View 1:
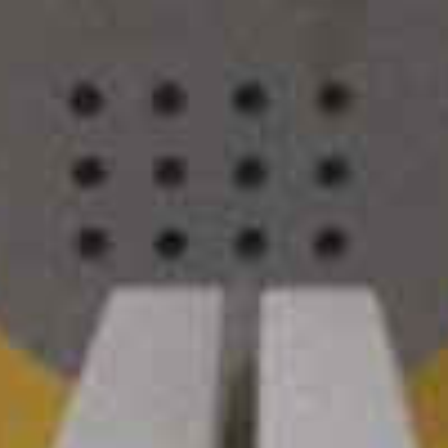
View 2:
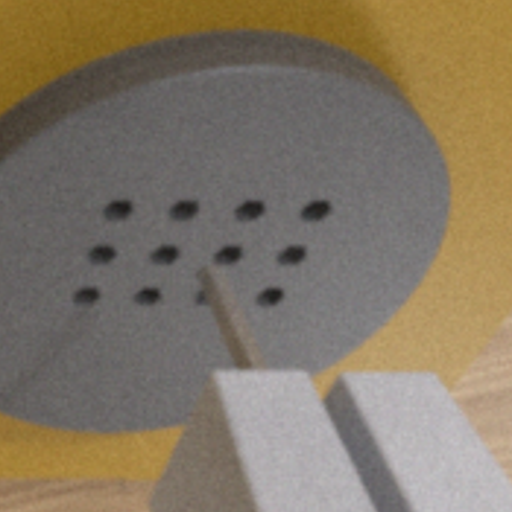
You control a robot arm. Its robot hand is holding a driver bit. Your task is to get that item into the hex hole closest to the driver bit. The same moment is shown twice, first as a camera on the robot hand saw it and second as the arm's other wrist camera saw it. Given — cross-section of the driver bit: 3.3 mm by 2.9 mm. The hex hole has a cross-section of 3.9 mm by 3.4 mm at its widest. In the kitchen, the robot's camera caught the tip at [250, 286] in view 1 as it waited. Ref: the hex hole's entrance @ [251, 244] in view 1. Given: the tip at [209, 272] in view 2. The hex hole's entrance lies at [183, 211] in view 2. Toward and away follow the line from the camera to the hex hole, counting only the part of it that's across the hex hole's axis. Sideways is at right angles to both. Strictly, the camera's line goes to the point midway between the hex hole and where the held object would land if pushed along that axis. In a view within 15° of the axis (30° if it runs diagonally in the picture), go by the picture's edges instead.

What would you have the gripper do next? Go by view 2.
It's lined up and straight, so push it straight in.

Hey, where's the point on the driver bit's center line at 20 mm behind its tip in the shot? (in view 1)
[246, 379]

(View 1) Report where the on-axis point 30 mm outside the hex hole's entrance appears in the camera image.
[246, 368]

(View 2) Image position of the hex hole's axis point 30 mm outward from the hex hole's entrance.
[260, 390]

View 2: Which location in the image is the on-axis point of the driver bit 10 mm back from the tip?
[235, 331]

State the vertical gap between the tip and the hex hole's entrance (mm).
11.2

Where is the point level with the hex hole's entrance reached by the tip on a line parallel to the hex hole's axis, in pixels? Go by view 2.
[183, 211]

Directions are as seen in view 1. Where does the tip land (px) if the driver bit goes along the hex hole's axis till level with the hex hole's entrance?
[252, 244]
